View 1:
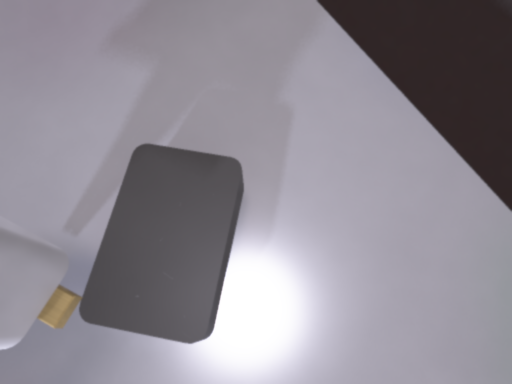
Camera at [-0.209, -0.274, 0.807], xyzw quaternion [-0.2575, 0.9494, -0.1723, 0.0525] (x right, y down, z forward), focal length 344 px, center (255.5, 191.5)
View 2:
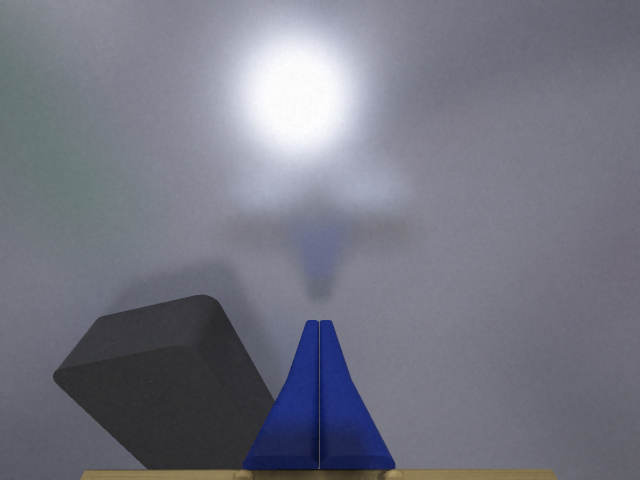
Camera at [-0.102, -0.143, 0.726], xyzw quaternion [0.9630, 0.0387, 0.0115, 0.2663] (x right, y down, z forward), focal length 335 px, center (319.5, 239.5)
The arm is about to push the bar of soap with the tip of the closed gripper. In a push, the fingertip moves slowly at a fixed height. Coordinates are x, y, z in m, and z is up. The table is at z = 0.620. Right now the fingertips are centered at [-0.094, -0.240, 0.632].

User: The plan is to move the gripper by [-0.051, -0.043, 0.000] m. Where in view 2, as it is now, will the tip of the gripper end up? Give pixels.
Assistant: [198, 393]

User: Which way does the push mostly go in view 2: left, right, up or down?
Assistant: left

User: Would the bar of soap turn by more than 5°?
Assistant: No
